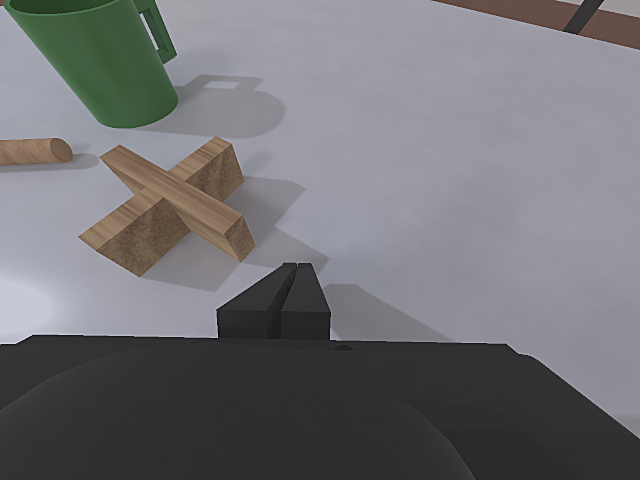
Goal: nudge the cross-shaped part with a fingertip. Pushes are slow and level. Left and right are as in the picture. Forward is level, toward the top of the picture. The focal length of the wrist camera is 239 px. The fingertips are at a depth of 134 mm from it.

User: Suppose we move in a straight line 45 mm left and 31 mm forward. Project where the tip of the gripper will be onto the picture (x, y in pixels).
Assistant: (226, 229)

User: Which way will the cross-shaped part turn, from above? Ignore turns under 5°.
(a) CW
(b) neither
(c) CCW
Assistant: b

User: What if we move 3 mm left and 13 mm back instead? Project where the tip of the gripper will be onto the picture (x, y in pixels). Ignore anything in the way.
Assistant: (290, 300)

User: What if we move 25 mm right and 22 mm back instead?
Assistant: (343, 316)
